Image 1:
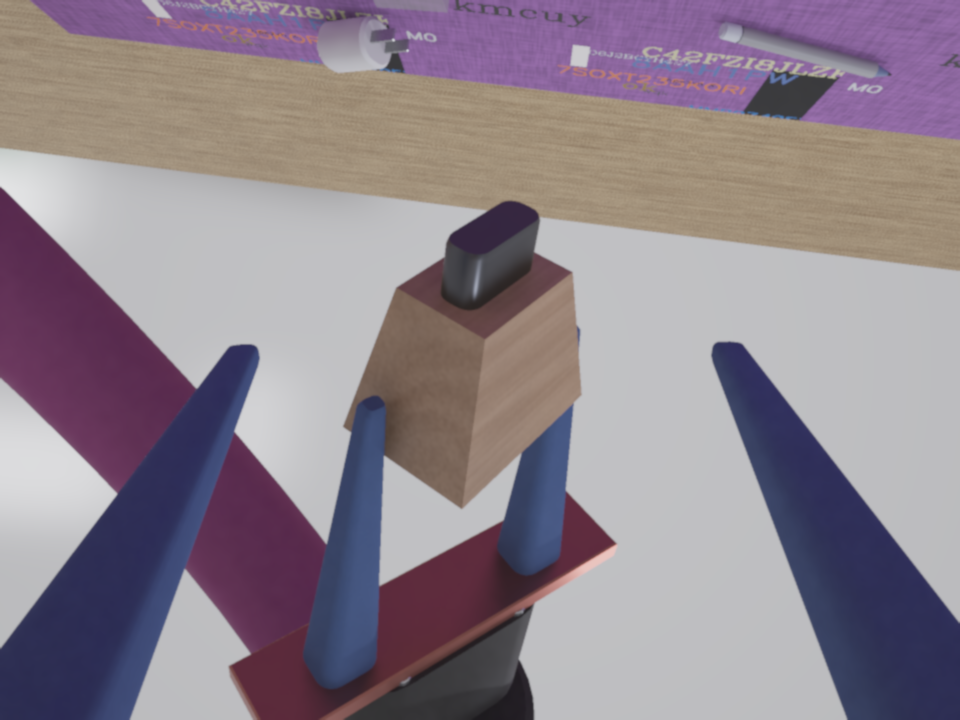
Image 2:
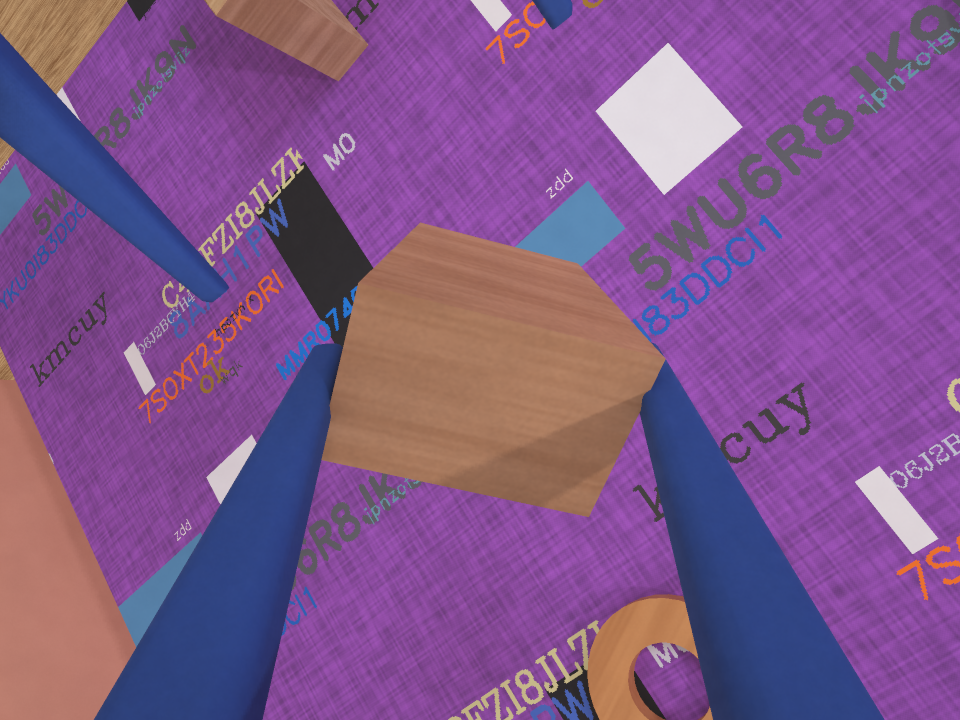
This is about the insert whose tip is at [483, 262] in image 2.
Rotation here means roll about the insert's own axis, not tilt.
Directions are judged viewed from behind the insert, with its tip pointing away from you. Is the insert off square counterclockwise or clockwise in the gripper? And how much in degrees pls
clockwise, 16°
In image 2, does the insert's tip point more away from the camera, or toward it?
away
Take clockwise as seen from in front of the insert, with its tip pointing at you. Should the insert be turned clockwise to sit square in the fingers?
yes
